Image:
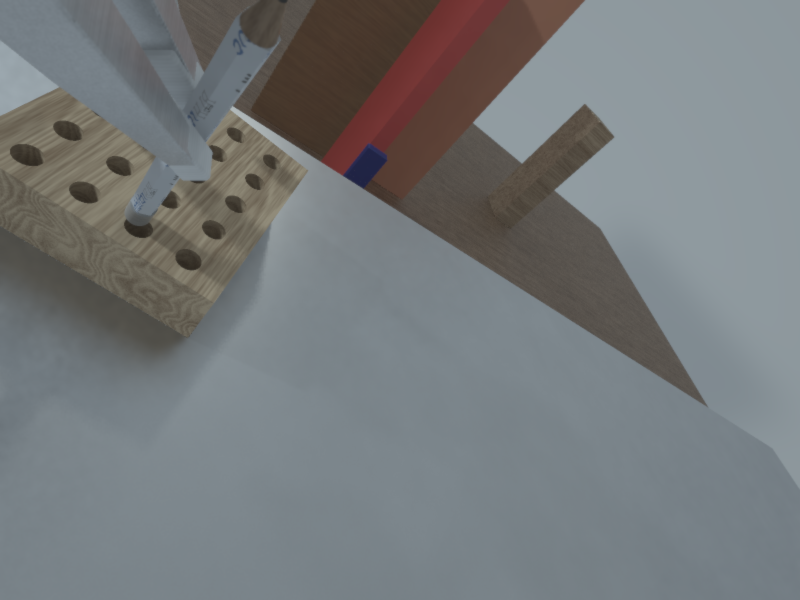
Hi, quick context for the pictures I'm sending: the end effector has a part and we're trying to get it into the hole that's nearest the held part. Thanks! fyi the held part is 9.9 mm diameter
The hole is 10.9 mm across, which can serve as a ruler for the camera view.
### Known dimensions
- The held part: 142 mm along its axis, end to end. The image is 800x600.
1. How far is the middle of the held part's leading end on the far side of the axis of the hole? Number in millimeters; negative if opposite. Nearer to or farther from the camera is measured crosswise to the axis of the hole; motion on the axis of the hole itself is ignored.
4.5

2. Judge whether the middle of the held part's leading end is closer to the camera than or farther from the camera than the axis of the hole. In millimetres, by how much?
farther, 4.5 mm

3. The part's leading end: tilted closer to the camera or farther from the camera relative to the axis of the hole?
farther
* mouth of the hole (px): [138, 227]
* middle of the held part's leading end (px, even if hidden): [137, 215]
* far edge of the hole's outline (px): [142, 218]
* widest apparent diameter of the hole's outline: 30 px
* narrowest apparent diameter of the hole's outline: 20 px
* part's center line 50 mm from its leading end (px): [167, 168]
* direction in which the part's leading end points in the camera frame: [-0.62, 0.17, 0.77]
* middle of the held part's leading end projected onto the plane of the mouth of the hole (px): [136, 217]
